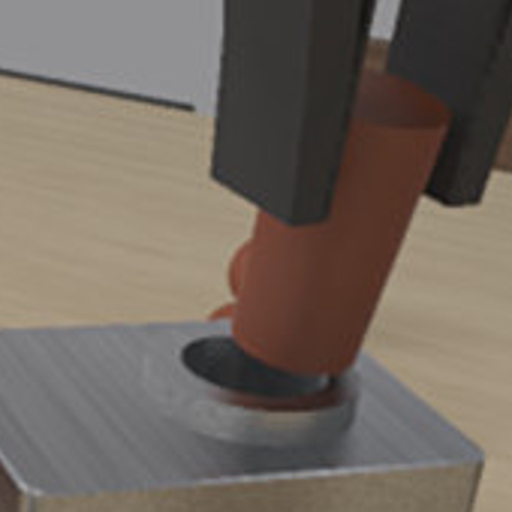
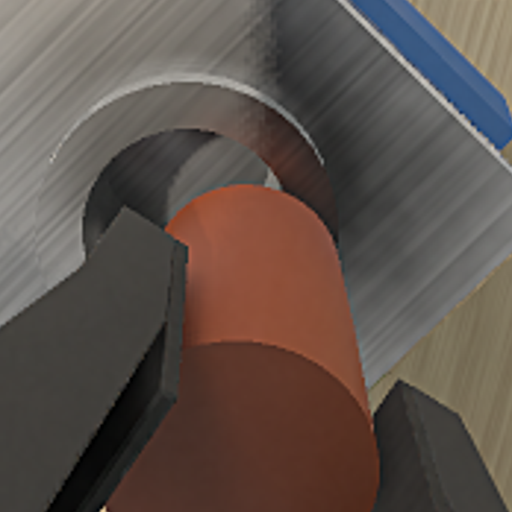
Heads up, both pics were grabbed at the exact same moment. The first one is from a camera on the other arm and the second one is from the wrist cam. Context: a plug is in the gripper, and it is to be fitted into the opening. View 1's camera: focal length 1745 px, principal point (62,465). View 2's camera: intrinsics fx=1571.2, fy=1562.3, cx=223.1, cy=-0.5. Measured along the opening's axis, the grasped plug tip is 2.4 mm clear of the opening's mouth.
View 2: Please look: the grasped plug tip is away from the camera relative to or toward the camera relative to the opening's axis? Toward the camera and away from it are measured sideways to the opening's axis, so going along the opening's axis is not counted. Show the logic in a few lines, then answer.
View 2: tip at (246,272), opening at (186,230)
View 1: tip at (293,341), opening at (253,365)
Let g be the gap along the axis, d the offset away from view 2's camera, and s the offset to the right in view 2
s ≈ 5.3 mm
In view 2 it looks 3.8 mm out along the axis: 0.26 g + 0.96 d - 0.07 s = 3.8
In view 1 it looks 4.0 mm out along the axis: 0.92 g - 0.08 d + 0.38 s = 4.0
Solving: g = 2.5 mm, d = 3.7 mm
Answer: Away
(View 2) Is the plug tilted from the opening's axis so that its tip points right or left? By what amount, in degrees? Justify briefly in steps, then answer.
Tip at (246,272)
30 mm back along its center line: (239,436)
If it were straight, that would be at (260,389)
The difference has a component of 24.4 px left
At about 13.68 px/mm, that's 24.4 / 13.68 = 1.8 mm
Its tail end leans asin(1.8 / 30) = 3° that way, so its tip points right
Answer: Right, 3°
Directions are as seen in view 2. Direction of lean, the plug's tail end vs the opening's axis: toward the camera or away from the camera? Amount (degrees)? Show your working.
If it were straight, the plug would be seen about 17° from end-on
It's seen about 23° from end-on
Its tail end leans 23 - 17 = 6° away from the camera, so its tip points toward the camera
Answer: Away, 6°
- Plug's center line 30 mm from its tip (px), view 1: (359,131)
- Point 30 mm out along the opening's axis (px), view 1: (293,142)
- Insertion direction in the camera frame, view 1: [-0.11, 0.88, 0.45]
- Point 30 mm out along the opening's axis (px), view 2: (185,336)
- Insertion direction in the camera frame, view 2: [-0.02, -0.11, 0.99]
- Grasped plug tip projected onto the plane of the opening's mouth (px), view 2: (245,264)
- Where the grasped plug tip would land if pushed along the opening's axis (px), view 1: (290,358)
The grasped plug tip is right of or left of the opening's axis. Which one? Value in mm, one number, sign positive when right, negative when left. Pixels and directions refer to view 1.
+4.5
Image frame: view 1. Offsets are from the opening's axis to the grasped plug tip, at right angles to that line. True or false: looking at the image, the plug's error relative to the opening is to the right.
True
